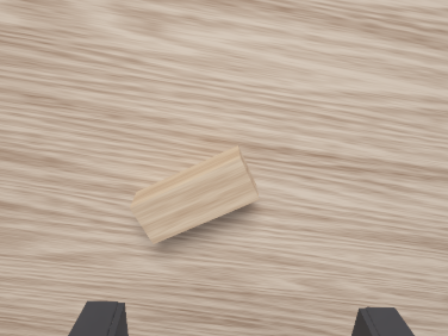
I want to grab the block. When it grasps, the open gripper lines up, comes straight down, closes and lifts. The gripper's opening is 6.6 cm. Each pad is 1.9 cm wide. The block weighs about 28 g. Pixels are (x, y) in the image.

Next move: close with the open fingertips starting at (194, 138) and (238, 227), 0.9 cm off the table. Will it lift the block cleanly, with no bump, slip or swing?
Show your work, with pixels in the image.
Way in: clear.
The fingers overlap it by 1.4 cm from their tips.
Width at the pads: 2.7 cm
Once gripped, the pads press on it head-on.
Weight: about 28 g
Center of mass: (195, 195), 1.5 cm horizontally from the middle of where it's gripped
The pads can hold that.
Answer: Yes.
